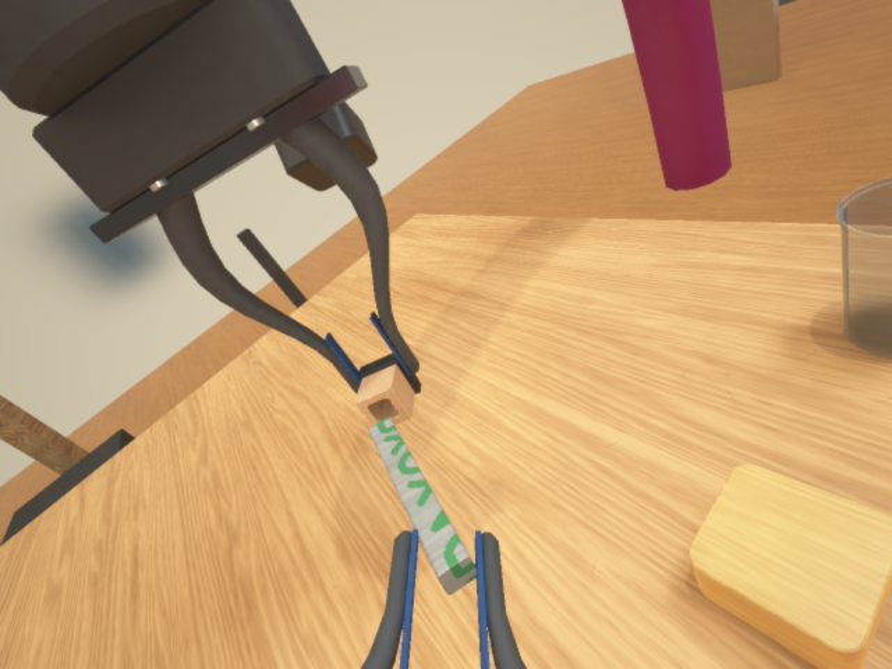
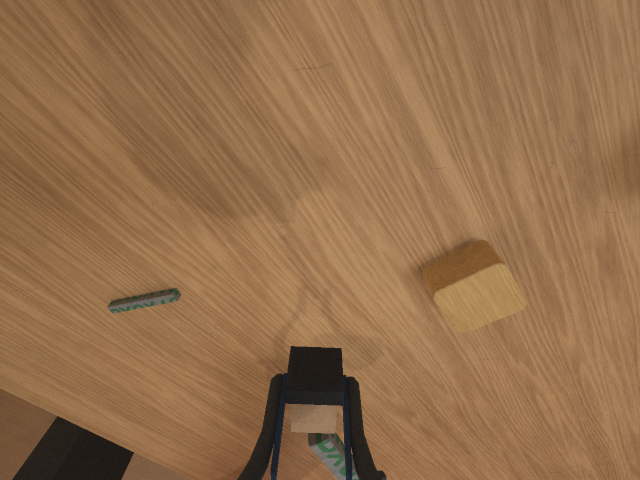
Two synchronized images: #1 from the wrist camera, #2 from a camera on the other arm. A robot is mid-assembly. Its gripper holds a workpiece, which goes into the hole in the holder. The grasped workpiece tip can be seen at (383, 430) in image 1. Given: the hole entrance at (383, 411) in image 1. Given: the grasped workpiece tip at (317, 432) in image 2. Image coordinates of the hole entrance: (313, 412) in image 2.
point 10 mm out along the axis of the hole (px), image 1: (379, 429)
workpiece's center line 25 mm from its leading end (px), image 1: (407, 477)
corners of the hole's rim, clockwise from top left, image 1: (366, 406), (387, 397), (400, 415), (379, 424)
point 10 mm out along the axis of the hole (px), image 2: (313, 430)
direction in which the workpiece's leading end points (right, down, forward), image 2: [-0.39, -0.79, -0.48]
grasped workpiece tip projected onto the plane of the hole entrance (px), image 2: (318, 412)
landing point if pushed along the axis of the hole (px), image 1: (387, 409)
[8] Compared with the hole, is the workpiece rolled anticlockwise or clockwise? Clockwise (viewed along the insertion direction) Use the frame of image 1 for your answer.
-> clockwise
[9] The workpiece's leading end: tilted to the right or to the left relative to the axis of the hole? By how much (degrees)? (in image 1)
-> 22° left
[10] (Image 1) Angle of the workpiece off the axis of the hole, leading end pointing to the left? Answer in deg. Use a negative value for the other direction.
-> 22
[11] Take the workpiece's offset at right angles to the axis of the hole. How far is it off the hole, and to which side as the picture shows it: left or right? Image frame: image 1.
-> 1 mm to the right
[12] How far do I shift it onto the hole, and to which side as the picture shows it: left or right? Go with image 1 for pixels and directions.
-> 1 mm to the left
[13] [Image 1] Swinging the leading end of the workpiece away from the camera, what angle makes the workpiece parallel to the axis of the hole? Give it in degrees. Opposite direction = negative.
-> -12
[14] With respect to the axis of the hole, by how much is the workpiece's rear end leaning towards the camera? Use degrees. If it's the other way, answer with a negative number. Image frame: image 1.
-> 12
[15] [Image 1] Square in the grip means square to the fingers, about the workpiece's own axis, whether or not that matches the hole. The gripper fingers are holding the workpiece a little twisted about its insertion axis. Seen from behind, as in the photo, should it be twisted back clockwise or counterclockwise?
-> Clockwise
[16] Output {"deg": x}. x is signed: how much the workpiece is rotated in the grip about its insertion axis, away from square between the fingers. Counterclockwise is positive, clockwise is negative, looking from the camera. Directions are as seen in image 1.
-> {"deg": 22}
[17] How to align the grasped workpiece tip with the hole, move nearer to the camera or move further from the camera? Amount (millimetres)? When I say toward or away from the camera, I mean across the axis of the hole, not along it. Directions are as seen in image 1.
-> 1 mm further
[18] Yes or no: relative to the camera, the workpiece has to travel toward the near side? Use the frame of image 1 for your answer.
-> No
